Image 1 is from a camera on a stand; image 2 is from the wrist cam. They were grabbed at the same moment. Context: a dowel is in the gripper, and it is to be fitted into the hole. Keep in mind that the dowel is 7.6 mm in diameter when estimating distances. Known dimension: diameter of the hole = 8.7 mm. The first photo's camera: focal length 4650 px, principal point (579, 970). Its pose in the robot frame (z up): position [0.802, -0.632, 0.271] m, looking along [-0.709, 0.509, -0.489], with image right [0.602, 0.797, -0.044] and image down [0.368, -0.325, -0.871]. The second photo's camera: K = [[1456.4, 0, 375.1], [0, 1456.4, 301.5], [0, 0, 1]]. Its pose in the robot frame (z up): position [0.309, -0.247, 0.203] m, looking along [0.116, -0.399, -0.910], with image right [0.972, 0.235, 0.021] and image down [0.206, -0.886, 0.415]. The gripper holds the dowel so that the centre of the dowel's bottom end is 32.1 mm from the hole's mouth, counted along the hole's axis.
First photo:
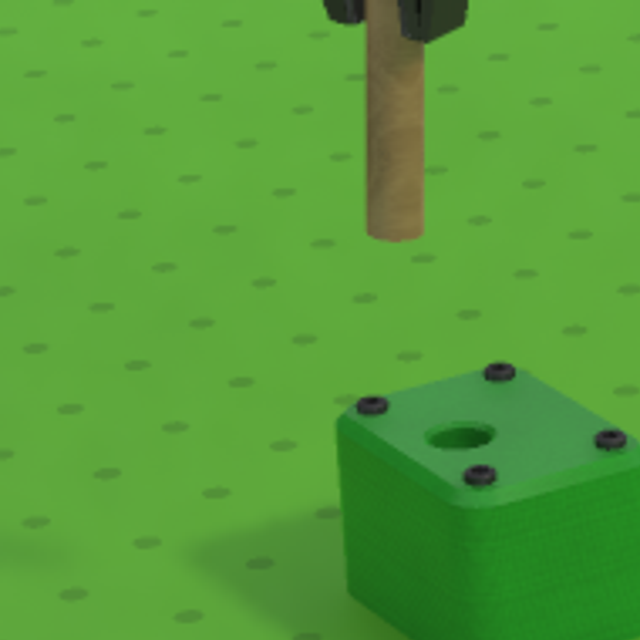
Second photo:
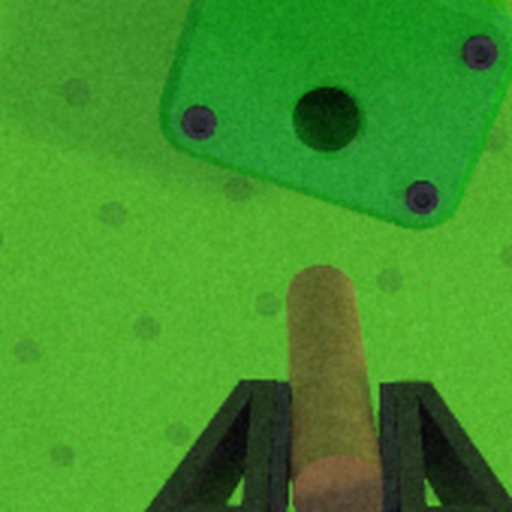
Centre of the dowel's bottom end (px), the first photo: (395, 231)
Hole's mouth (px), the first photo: (459, 435)
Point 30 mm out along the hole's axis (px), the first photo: (447, 225)
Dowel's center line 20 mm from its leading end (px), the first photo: (395, 83)
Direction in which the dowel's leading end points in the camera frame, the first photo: [-0.02, 0.87, 0.49]
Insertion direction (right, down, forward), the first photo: [0.04, 0.87, 0.49]
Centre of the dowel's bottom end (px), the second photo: (320, 297)
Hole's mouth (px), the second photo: (326, 121)
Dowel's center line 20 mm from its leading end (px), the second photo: (327, 375)
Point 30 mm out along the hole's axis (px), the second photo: (323, 206)
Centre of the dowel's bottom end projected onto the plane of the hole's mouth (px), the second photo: (324, 194)
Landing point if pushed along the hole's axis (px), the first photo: (410, 458)

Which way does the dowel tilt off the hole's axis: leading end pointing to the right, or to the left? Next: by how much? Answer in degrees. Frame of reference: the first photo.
4° left

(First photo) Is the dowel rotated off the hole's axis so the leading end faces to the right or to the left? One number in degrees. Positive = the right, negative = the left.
-4

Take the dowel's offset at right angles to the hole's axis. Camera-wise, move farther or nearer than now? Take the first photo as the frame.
Farther

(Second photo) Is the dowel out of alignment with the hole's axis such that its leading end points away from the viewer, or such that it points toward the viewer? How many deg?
2° away

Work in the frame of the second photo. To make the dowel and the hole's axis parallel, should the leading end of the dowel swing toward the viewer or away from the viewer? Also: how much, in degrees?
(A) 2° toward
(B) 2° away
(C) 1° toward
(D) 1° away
A
